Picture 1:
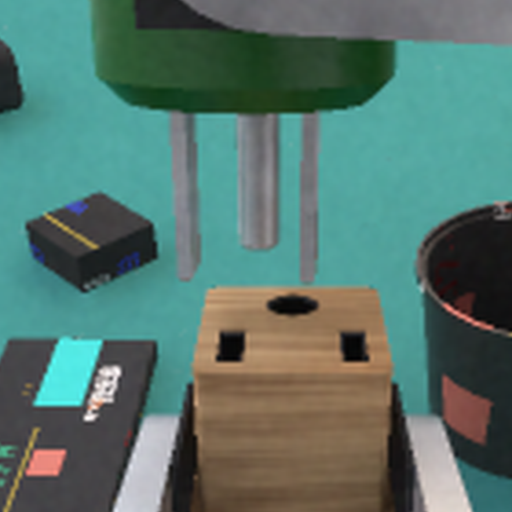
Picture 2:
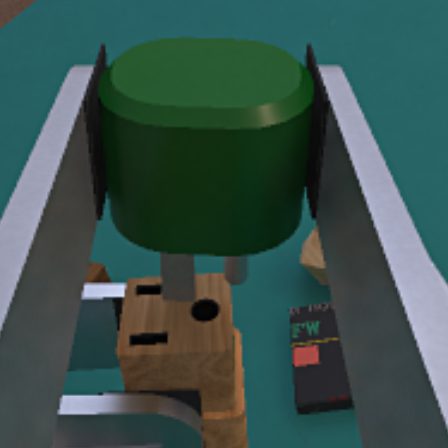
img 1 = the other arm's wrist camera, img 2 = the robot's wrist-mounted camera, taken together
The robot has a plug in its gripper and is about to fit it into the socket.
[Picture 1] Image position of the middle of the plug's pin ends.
(254, 261)

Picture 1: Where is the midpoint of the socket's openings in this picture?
(292, 326)

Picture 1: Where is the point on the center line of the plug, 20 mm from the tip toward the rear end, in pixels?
(251, 67)

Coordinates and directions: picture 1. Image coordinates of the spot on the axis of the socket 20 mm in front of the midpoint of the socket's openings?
(292, 135)

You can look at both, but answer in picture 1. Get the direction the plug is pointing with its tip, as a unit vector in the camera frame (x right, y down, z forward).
[0.00, 0.88, 0.48]

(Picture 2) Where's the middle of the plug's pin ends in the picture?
(207, 276)

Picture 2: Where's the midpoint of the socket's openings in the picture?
(176, 311)

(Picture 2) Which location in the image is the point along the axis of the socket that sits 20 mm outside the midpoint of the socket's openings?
(165, 237)

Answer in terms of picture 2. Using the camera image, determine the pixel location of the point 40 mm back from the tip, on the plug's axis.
(206, 110)

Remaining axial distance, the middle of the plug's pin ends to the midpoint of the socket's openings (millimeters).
4.9 mm

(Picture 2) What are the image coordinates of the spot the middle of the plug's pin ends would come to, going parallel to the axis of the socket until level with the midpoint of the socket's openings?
(208, 293)

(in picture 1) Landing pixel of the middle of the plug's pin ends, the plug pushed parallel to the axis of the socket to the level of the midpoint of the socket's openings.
(255, 302)

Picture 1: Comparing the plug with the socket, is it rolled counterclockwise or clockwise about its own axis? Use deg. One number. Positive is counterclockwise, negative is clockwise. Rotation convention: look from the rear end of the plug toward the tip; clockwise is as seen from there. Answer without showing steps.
-4

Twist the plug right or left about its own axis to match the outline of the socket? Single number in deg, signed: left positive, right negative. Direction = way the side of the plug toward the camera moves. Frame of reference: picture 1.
-4

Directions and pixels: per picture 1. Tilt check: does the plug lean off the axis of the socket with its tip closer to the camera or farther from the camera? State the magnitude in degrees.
Closer, 4 degrees

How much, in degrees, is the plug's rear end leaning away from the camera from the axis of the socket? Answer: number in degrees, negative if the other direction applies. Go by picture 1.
+4

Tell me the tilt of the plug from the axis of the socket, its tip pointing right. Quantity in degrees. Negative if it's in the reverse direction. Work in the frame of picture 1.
0

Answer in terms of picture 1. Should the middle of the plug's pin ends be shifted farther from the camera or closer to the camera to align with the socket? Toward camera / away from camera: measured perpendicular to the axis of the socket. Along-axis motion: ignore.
Closer

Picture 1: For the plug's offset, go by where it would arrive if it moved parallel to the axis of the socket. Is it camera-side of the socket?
No.

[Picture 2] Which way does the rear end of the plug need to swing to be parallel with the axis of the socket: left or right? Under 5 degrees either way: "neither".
neither

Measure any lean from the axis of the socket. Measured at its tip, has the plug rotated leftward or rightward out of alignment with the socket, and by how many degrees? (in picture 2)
Leftward, 4°
